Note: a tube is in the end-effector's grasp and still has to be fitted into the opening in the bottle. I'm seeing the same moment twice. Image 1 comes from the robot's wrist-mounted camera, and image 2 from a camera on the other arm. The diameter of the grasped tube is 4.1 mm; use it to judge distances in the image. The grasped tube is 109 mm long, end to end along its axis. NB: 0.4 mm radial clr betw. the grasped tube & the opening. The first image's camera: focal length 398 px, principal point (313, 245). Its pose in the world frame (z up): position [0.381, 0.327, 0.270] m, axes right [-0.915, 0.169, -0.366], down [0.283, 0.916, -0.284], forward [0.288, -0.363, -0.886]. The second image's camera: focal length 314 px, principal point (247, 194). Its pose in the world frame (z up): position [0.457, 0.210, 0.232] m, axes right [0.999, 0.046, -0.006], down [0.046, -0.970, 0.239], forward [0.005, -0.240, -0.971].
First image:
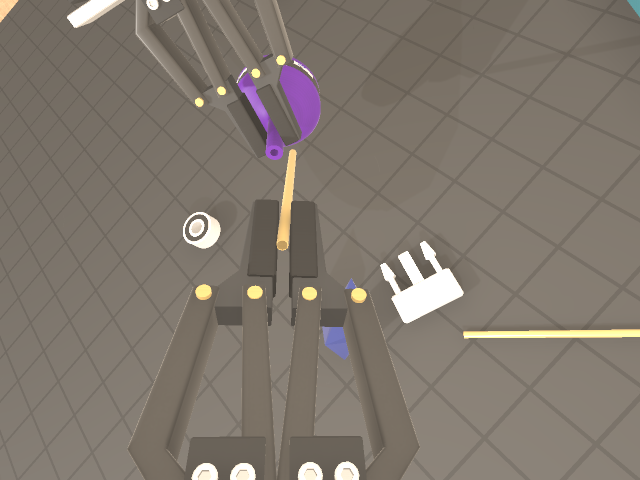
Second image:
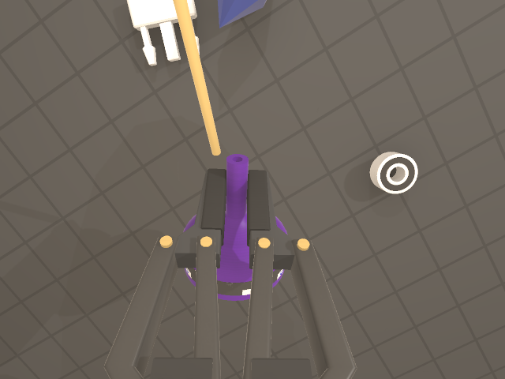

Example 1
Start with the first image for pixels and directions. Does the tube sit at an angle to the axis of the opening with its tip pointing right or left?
Right
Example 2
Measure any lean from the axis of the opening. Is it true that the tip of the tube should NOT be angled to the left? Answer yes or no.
no
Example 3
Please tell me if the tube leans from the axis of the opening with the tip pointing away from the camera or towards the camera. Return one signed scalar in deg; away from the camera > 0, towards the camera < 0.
19
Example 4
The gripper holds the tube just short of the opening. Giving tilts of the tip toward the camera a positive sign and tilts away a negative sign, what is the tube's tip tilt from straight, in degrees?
-19°
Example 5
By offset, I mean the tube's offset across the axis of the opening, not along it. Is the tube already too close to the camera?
Yes
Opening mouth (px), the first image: (274, 152)
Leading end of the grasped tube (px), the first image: (292, 152)
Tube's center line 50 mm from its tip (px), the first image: (289, 183)
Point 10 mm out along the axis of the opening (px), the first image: (273, 163)
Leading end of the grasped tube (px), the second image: (216, 152)
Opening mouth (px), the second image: (237, 159)
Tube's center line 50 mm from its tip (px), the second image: (191, 47)
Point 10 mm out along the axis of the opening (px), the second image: (238, 138)
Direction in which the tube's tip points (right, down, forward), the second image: [0.09, 0.60, 0.80]
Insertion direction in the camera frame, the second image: [-0.04, 0.82, 0.57]
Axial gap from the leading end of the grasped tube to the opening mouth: 1 mm
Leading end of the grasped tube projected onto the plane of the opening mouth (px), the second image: (216, 154)
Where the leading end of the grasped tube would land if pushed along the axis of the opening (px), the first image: (292, 151)
